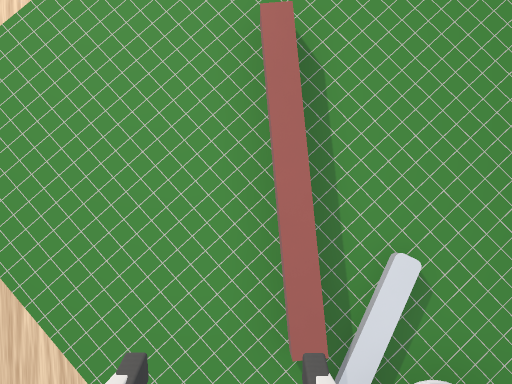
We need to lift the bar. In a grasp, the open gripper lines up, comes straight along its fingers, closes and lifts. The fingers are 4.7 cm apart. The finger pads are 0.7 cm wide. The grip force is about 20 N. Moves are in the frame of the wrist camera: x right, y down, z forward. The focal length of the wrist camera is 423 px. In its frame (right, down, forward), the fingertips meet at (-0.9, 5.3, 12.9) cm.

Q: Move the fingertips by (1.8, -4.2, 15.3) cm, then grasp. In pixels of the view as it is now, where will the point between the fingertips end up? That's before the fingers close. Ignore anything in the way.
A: (269, 209)

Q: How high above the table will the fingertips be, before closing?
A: 1.0 cm

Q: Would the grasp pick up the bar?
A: No.
